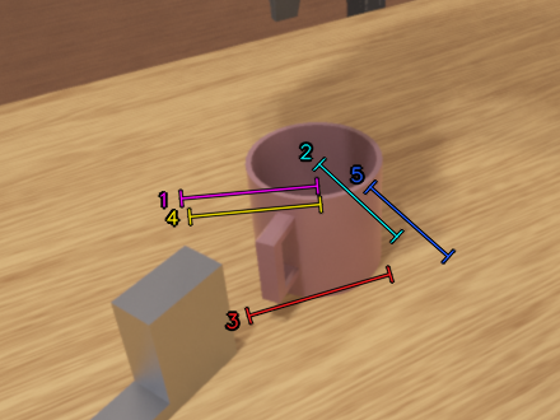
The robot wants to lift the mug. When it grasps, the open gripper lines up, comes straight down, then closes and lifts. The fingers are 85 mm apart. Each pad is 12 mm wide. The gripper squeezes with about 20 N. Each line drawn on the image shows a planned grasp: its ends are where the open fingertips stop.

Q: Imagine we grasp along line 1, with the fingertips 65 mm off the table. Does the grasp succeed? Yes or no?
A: Yes
